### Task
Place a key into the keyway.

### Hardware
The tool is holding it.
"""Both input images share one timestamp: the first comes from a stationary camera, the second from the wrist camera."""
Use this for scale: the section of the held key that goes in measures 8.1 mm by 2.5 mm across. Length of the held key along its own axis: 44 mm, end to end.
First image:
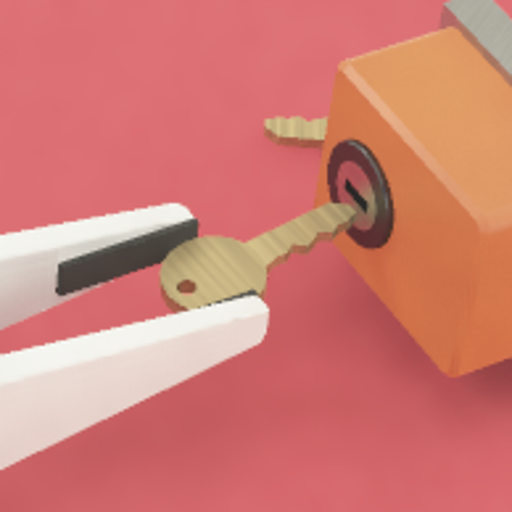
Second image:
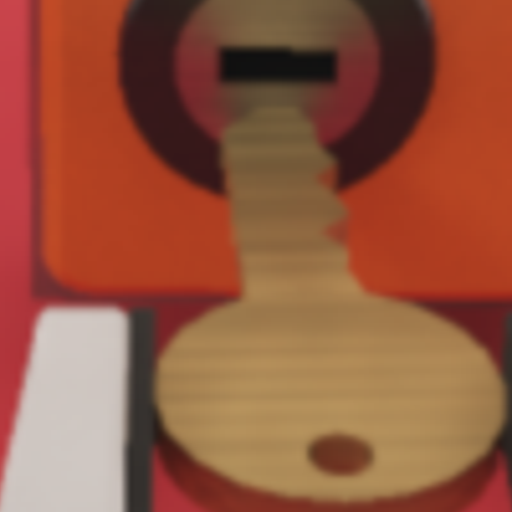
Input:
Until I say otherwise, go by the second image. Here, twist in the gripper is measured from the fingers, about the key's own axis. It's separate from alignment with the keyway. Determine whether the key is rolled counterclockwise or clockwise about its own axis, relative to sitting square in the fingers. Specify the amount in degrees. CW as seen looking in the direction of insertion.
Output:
0 degrees

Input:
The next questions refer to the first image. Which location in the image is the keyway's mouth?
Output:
(356, 195)

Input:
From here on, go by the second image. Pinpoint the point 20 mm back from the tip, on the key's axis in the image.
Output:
(305, 284)

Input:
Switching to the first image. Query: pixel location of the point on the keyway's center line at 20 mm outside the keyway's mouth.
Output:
(270, 224)

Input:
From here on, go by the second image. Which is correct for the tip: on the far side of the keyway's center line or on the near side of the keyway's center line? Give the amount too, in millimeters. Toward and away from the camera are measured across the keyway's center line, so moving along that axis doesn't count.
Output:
4.2 mm to the far side

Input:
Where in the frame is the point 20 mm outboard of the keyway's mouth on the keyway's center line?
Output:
(286, 196)

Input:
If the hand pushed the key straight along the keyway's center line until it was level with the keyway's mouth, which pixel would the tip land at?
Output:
(277, 119)

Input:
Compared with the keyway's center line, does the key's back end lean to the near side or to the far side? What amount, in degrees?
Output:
6 degrees to the far side

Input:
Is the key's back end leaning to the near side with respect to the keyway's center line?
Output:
No

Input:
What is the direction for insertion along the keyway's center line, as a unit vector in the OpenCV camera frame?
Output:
[0.03, -0.51, 0.86]

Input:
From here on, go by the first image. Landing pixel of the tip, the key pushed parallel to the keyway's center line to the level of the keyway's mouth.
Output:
(354, 212)

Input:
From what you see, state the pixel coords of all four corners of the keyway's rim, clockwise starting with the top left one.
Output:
(346, 177), (368, 203), (366, 214), (344, 188)

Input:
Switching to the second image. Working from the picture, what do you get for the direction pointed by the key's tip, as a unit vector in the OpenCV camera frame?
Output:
[-0.04, -0.59, 0.81]

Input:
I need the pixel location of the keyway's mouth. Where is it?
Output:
(277, 65)

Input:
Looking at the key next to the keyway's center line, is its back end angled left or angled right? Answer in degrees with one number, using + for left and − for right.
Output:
-3

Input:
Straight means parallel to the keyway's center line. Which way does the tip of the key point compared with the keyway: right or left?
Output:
Left

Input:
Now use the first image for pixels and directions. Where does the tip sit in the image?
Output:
(352, 212)

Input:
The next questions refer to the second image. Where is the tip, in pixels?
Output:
(277, 122)
